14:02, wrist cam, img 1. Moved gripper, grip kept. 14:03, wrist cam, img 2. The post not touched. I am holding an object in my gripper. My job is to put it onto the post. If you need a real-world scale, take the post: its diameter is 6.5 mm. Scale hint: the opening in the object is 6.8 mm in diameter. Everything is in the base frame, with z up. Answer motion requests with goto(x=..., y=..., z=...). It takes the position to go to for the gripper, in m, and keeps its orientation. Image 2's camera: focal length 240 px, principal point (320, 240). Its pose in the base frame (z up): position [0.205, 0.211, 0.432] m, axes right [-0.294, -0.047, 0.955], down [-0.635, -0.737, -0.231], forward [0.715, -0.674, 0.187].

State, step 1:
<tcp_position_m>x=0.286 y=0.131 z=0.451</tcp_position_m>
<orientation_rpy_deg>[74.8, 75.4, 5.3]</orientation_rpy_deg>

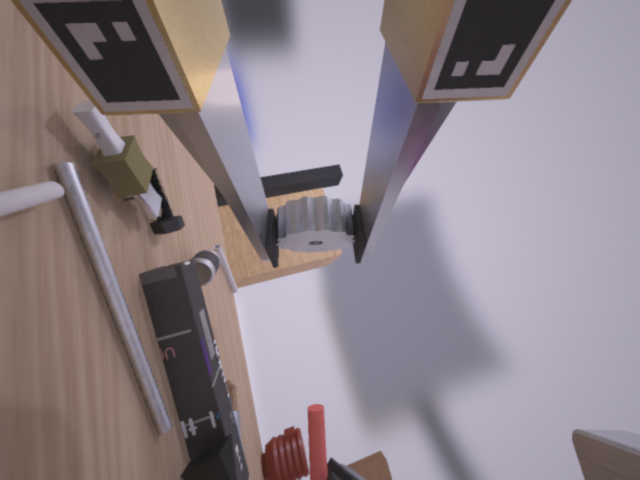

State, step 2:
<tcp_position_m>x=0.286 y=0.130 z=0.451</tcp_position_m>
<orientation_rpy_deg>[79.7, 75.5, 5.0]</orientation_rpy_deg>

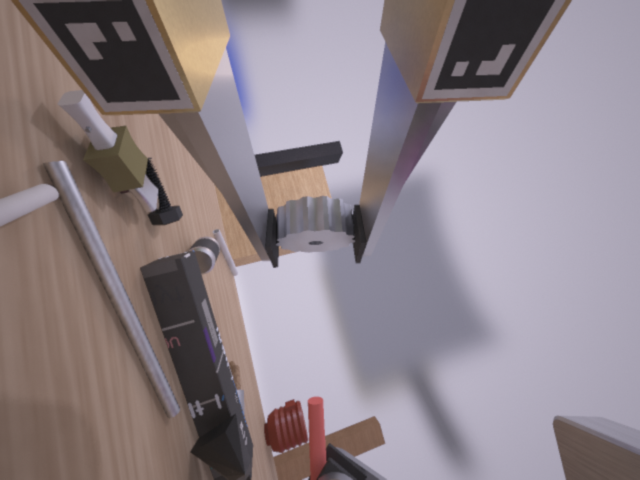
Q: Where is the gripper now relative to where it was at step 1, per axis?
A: x=0.000 y=-0.001 z=0.000

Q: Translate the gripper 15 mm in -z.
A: goto(x=0.286, y=0.130, z=0.436)

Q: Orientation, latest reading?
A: [79.7, 75.5, 5.0]
